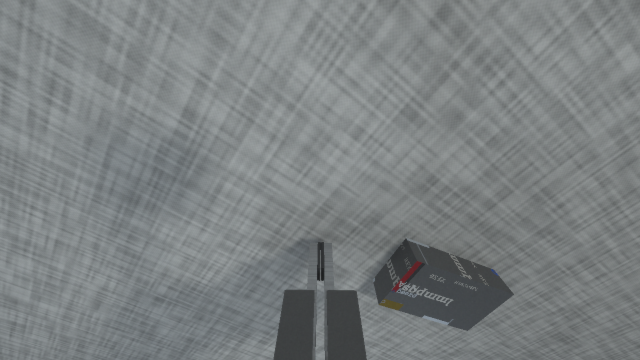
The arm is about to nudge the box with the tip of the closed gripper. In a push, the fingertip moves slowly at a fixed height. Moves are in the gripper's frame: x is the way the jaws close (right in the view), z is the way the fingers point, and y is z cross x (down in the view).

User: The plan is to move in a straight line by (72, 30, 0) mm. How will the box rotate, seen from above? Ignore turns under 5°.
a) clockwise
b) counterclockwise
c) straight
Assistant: c
